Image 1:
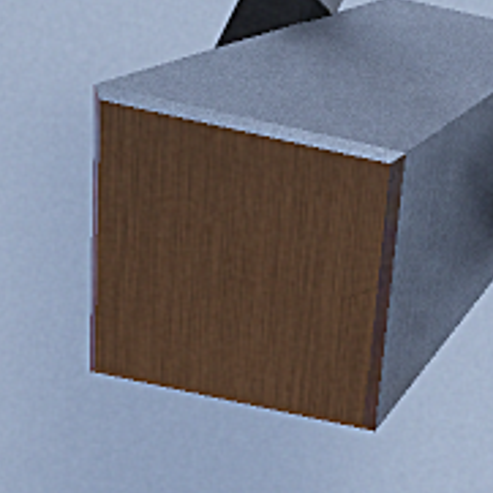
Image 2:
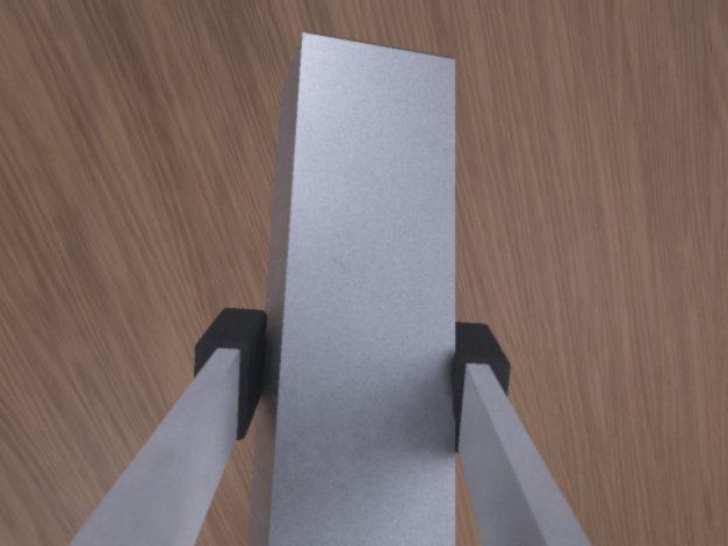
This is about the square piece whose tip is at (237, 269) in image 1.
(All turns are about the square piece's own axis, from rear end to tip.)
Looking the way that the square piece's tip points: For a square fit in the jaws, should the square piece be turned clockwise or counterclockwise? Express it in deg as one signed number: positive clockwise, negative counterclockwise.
-15
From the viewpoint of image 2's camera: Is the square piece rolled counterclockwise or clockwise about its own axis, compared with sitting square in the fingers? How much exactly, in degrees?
Clockwise, 15 degrees
